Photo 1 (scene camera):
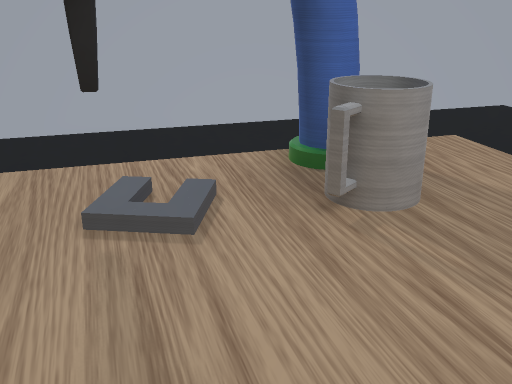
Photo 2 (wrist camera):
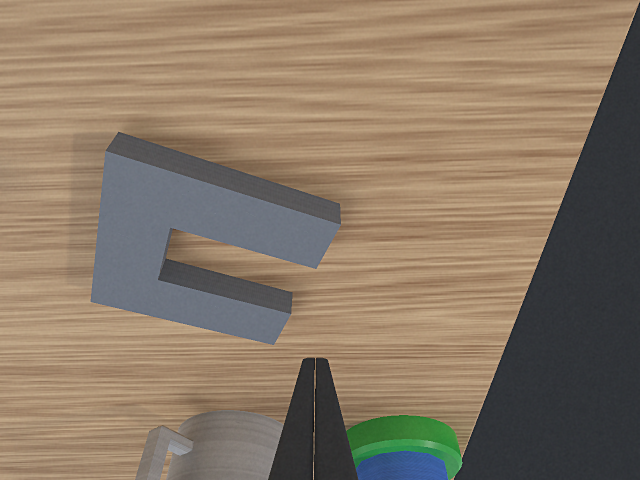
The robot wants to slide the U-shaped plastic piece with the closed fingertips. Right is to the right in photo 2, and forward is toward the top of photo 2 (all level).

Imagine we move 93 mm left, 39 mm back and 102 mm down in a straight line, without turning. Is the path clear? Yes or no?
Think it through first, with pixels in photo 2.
Path of the gripper's tip: (315, 370) to (120, 226)
Height above the table: 96 mm to -6 mm
After 116 mm, a finger hits the U-shaped plastic piece at (136, 232).
Answer: No
